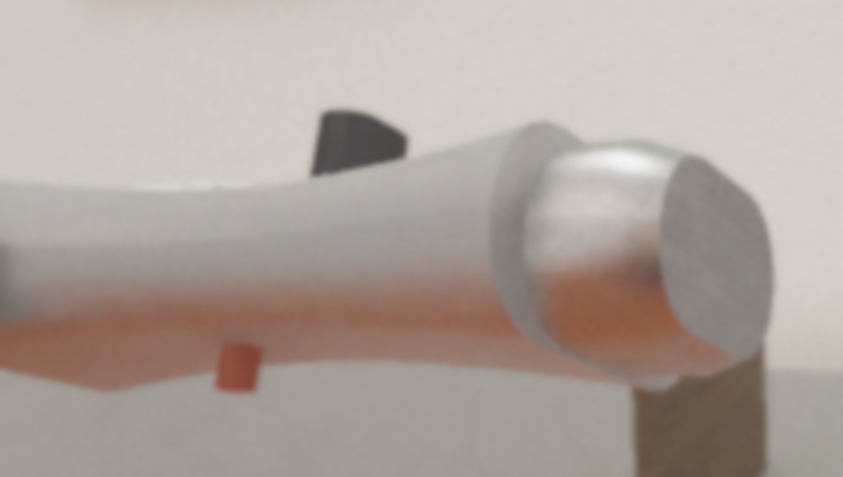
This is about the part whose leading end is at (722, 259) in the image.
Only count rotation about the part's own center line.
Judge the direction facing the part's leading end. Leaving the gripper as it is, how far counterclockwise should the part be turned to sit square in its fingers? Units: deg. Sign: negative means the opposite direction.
21.8
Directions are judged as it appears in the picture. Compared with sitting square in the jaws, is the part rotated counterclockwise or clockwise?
clockwise
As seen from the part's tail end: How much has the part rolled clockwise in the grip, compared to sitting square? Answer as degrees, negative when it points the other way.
-21.8
